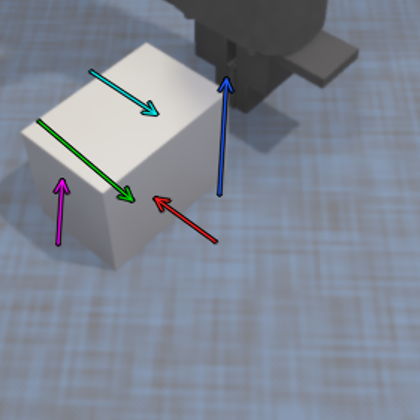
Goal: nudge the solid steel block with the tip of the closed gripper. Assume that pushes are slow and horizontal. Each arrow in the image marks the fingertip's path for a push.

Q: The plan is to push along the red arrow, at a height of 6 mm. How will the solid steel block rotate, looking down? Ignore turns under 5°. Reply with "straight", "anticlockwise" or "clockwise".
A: straight
